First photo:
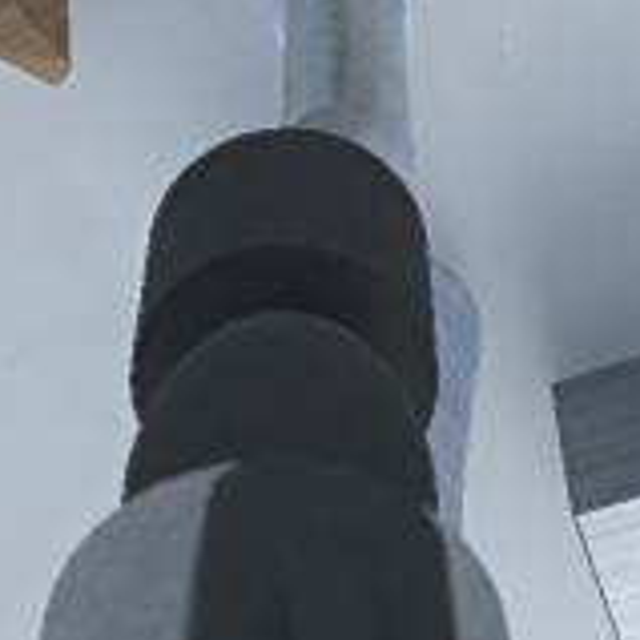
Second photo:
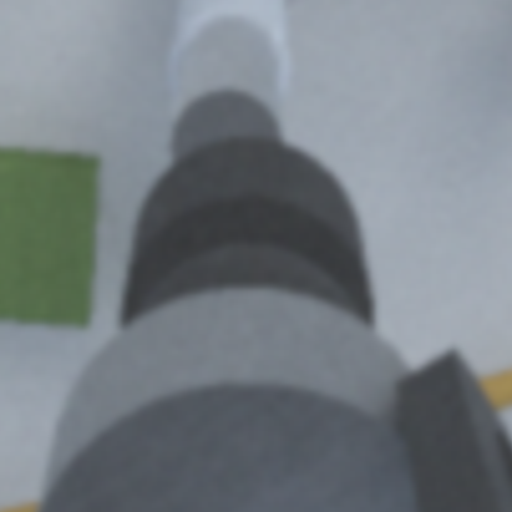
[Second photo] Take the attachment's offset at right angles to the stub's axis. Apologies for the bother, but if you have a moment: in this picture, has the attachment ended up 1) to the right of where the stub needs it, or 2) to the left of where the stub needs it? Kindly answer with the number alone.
1
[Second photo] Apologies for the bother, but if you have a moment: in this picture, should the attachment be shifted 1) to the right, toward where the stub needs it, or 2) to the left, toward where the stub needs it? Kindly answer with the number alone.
2
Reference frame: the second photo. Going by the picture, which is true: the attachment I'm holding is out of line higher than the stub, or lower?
lower
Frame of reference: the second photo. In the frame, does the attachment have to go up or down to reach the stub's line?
It has to go up in the frame.
